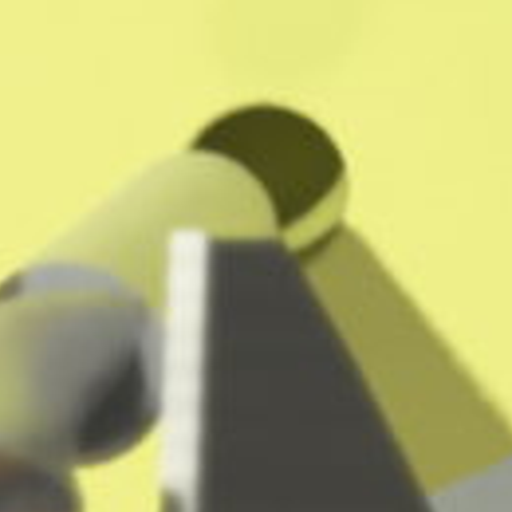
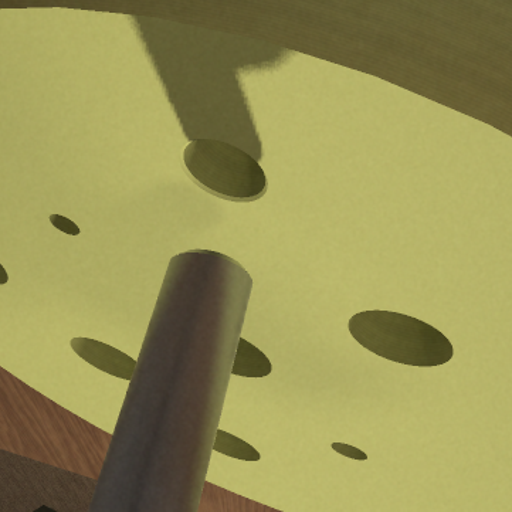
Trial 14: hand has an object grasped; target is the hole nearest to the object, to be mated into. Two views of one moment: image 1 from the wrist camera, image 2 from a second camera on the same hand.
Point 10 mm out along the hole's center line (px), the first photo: (262, 218)
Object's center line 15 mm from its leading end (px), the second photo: (177, 390)
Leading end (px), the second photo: (212, 266)
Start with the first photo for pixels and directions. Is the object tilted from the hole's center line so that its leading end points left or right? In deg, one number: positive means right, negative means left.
8
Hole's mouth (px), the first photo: (264, 190)
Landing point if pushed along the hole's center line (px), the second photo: (249, 185)
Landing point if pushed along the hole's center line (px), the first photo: (207, 194)
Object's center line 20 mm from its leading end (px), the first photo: (132, 298)
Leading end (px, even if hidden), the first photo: (198, 230)
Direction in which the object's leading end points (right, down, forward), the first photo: [0.13, -0.26, 0.96]
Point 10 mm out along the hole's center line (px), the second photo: (192, 233)
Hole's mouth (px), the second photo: (222, 171)
